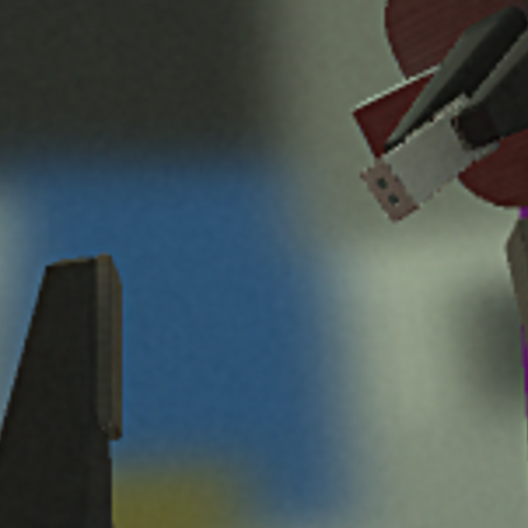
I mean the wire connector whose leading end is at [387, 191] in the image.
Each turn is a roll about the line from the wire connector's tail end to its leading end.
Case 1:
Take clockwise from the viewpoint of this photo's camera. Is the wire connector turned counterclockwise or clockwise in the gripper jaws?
Counterclockwise
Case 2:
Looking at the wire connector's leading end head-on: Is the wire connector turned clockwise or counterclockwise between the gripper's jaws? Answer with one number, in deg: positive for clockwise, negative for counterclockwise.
-9.9
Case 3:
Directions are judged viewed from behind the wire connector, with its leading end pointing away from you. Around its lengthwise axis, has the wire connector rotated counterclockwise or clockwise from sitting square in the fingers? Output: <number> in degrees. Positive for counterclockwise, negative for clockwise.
-9.9
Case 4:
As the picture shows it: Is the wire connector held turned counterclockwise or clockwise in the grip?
Counterclockwise
